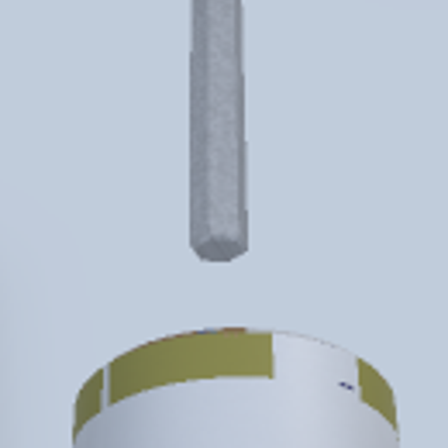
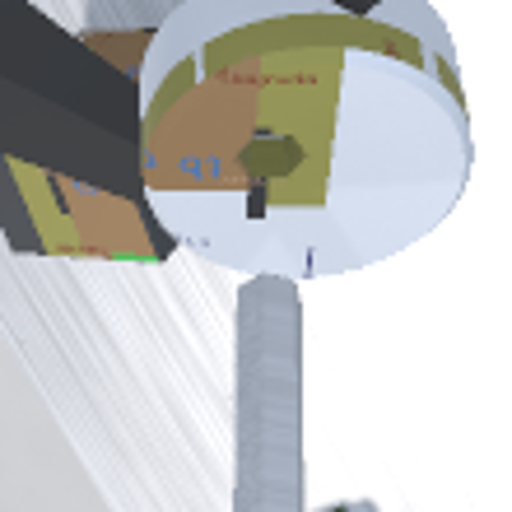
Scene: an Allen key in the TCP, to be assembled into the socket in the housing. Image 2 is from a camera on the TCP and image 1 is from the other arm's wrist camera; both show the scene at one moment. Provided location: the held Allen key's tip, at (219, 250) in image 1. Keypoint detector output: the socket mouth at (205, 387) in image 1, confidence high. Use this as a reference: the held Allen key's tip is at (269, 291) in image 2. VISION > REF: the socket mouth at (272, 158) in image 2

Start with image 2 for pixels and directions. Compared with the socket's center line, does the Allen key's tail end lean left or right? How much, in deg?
left, 4°
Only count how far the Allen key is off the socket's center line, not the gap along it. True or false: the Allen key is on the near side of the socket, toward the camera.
False
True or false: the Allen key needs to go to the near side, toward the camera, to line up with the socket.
True
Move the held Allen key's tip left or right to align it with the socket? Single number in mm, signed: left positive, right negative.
-1.7
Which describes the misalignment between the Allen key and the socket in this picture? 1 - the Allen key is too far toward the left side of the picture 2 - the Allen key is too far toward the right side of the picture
1
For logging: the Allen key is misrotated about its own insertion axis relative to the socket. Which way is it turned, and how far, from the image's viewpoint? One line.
clockwise 16 degrees
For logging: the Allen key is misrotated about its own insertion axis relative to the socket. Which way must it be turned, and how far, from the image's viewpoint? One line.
counterclockwise 16 degrees
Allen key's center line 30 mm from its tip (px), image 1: (217, 62)
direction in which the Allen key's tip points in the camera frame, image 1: [0.00, 0.80, -0.60]
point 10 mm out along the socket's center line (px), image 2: (278, 222)
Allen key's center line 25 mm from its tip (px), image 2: (269, 479)
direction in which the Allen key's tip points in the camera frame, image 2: [0.03, -0.76, 0.64]
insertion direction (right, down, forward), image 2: [-0.04, -0.76, 0.65]
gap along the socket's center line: 18.4 mm
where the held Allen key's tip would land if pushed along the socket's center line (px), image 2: (258, 170)
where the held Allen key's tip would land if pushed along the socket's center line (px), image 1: (221, 380)
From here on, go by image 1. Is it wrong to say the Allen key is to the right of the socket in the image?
No
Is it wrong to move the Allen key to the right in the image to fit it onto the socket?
Yes
